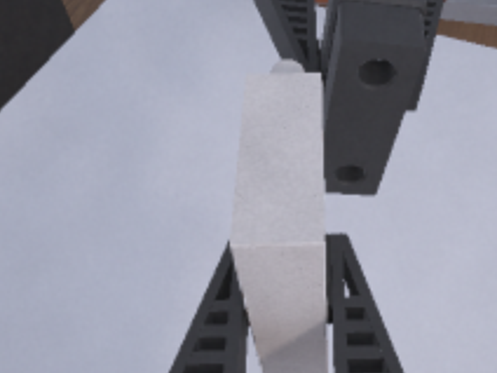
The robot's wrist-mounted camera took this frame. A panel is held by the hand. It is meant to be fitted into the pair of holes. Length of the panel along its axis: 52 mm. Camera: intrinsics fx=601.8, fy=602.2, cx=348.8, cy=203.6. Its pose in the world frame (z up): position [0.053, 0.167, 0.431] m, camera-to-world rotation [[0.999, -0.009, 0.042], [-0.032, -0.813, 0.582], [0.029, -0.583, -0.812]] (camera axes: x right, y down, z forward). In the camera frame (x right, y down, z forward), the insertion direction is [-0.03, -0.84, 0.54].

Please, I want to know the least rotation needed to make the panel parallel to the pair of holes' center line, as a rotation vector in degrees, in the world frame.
[5, 0, 0]

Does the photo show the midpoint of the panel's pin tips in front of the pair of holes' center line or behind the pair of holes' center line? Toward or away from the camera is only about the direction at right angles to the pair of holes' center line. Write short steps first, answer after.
Leading end at [293, 134], pair of holes at [361, 130]
Gap along the axis ≈ 2.6 mm
Pushed straight in, it lands at [293, 126]
Its miss has a component of 5.4 px toward the viewer
Scale that way ≈ 2.61 px/mm
Offset = 5.4 / 2.61 = 2.1 mm
Answer: in front

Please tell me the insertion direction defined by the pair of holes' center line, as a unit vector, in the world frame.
[0.00, 1.00, 0.05]

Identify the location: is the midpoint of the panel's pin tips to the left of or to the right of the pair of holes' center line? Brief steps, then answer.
Leading end at [293, 134], pair of holes at [361, 130]
Gap along the axis ≈ 2.6 mm
Pushed straight in, it lands at [293, 126]
Its miss has a component of 68.3 px to the left
Scale that way ≈ 4.04 px/mm
Offset = 68.3 / 4.04 = 16.9 mm
Answer: left

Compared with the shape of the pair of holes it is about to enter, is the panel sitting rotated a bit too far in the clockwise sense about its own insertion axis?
No

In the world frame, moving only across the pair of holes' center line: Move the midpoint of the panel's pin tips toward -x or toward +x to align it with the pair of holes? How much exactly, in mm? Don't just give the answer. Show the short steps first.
Move to the right ≈ 16.9 mm, along [1.00, 0.00, 0.01]
Move away from the viewer ≈ 2.1 mm, along [0.01, 0.05, -1.00]
x: 16.9 × 1.0 + 2.1 × 0.01 = 16.9 mm
Answer: +x, 16.9 mm

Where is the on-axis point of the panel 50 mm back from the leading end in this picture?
[288, 320]

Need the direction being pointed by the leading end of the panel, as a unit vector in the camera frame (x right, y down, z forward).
[-0.04, -0.79, 0.61]

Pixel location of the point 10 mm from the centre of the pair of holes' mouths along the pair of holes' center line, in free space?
[363, 163]

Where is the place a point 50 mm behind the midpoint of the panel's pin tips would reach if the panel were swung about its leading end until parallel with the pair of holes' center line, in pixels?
[287, 330]

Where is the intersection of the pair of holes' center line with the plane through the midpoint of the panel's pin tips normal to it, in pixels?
[362, 138]
